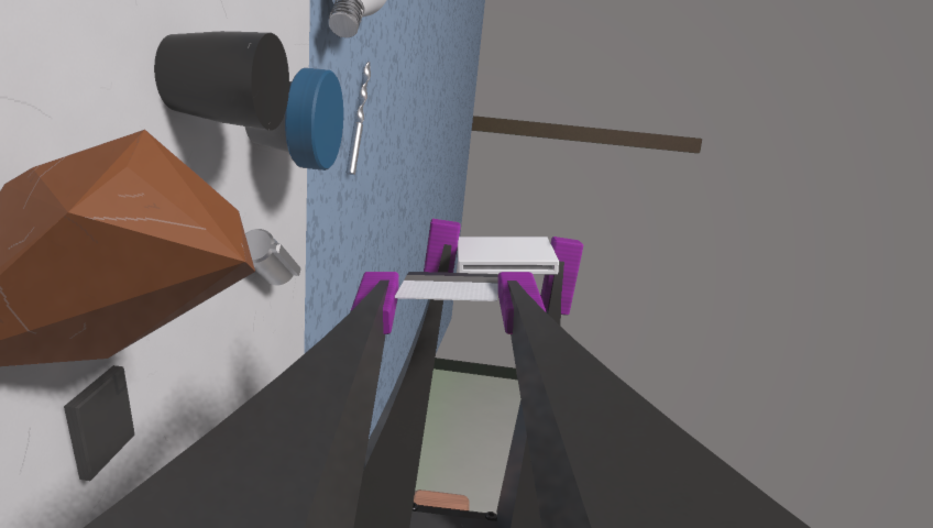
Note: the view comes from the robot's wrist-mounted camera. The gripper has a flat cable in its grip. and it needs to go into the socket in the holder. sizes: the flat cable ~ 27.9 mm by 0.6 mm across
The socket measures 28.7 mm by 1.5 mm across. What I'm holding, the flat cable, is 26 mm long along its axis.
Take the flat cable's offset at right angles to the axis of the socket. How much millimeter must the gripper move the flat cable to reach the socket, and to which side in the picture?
17.5 mm to the right
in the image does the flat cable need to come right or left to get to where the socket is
right
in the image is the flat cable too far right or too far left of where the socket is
too far left
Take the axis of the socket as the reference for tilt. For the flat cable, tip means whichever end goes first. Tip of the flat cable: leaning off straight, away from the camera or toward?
Away
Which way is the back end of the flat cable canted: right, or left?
It's canted left.
